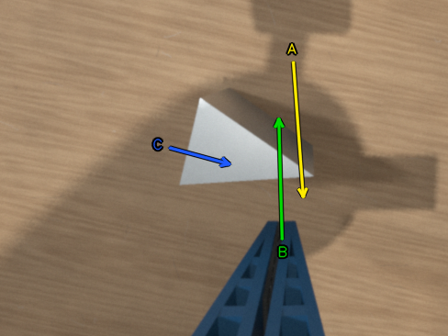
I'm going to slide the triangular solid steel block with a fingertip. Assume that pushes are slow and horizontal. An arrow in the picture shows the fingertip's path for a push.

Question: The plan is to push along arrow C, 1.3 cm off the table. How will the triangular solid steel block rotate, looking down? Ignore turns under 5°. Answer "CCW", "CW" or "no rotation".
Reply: CCW
